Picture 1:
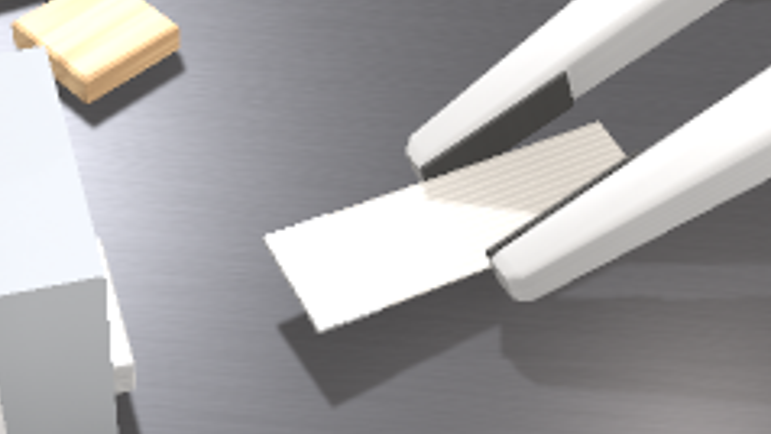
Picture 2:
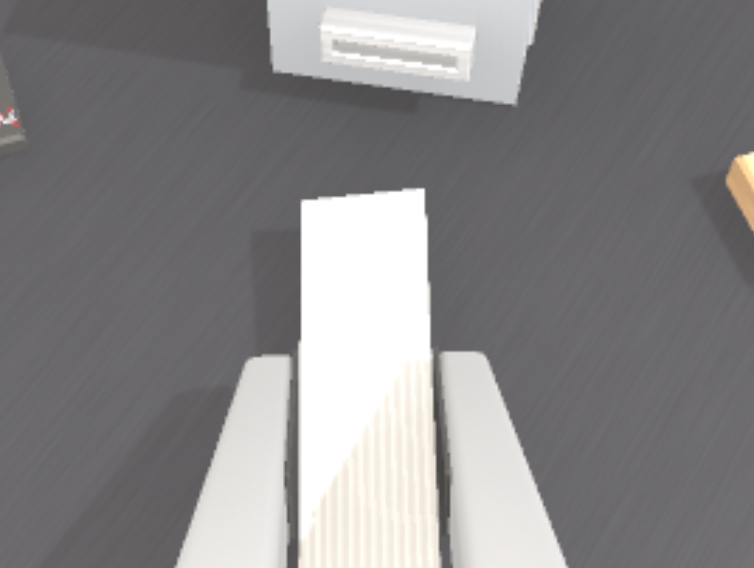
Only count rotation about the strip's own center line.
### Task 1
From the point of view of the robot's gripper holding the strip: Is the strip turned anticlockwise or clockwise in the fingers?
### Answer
anticlockwise
